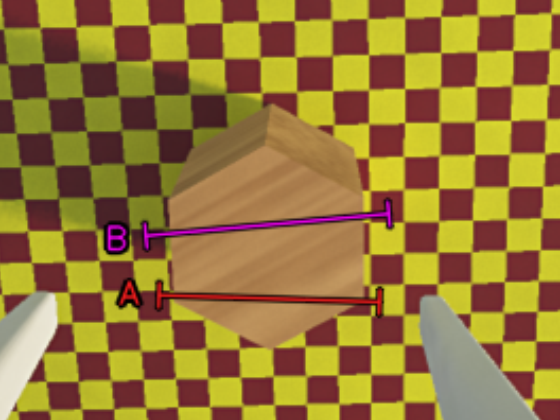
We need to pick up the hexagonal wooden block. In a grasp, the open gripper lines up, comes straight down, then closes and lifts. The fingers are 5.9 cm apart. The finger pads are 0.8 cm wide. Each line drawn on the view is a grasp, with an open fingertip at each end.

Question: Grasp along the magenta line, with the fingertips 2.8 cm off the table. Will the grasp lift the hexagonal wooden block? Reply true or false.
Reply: true
